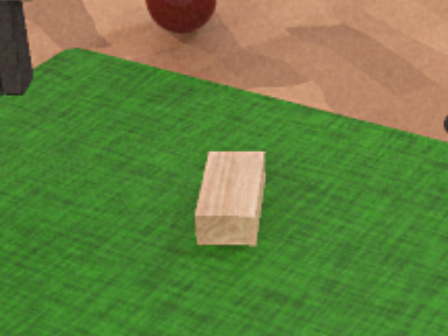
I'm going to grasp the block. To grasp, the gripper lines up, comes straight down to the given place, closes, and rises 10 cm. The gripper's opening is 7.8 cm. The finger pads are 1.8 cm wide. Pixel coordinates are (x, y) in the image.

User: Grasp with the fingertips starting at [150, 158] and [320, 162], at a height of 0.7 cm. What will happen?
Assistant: It's held firmly, and lifts cleanly.
